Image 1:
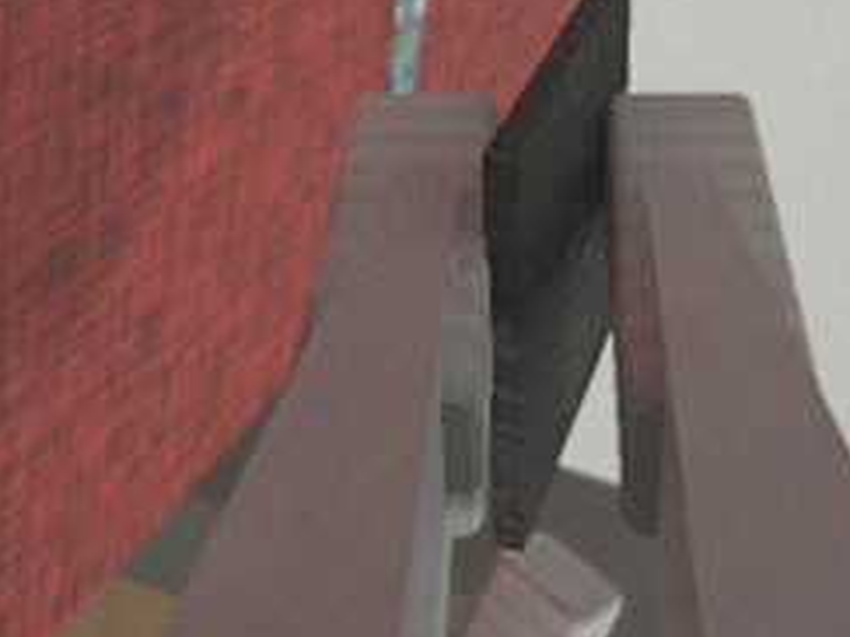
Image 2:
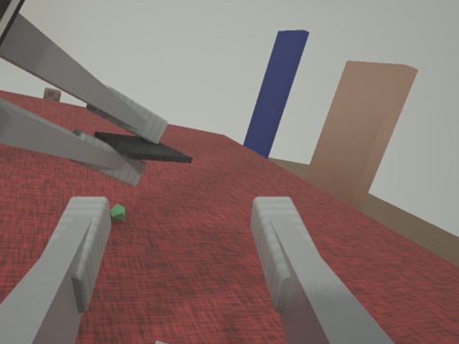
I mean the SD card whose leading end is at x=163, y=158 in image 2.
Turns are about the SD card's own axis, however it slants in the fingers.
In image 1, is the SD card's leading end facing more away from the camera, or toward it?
away

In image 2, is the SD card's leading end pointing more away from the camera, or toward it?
toward

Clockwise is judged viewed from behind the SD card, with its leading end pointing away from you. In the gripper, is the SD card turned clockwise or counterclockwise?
clockwise

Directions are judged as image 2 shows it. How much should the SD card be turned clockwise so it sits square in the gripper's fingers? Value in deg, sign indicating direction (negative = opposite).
18.5

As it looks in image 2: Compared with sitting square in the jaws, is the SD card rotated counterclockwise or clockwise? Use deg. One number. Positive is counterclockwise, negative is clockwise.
18.5

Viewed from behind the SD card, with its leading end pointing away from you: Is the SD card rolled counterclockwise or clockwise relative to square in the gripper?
clockwise
